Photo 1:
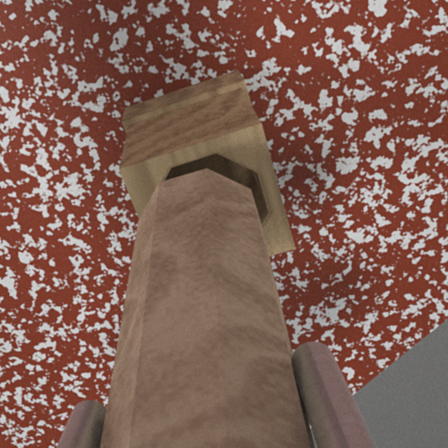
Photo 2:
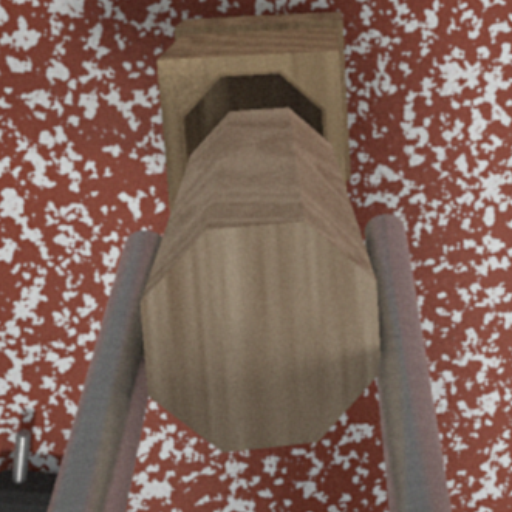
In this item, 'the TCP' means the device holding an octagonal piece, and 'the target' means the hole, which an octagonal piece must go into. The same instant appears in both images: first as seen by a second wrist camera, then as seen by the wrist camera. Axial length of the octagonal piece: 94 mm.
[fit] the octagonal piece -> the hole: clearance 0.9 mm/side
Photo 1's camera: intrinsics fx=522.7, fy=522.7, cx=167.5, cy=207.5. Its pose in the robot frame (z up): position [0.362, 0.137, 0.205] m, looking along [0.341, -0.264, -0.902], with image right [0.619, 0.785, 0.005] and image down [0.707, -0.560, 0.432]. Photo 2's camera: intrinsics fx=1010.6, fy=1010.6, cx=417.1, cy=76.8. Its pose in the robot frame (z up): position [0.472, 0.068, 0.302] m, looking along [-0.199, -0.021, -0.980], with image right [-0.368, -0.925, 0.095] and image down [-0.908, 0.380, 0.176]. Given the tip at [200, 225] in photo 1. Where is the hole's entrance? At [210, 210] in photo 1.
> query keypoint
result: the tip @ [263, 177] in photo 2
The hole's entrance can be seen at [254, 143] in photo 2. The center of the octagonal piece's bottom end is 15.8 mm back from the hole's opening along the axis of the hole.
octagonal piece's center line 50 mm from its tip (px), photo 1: [205, 361]
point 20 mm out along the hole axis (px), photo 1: [216, 243]
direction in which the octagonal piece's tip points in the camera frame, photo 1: [0.04, -0.48, 0.88]
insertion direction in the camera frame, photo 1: [0.00, -0.43, 0.90]
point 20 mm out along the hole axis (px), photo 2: [248, 164]
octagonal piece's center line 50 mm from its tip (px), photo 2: [263, 242]
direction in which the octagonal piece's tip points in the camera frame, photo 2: [-0.15, -0.13, 0.98]
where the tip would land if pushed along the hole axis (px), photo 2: [267, 159]
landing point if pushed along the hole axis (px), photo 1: [197, 200]
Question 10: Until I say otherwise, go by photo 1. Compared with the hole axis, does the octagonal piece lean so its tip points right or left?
right
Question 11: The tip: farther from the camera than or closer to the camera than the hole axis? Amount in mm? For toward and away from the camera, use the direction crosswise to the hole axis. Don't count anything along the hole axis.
closer, 3.9 mm
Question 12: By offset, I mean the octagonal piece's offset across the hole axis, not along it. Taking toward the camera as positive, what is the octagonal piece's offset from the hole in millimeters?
3.9 mm
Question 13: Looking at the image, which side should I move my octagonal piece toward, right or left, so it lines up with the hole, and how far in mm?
Right, 3.4 mm
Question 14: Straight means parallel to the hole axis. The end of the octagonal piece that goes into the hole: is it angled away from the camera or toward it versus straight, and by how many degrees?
Toward the camera, 3°
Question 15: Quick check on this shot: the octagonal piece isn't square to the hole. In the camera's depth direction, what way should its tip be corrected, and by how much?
Away from the camera, 3°
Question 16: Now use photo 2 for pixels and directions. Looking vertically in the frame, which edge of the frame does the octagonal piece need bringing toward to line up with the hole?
The top edge
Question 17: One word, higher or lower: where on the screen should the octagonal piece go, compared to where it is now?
higher
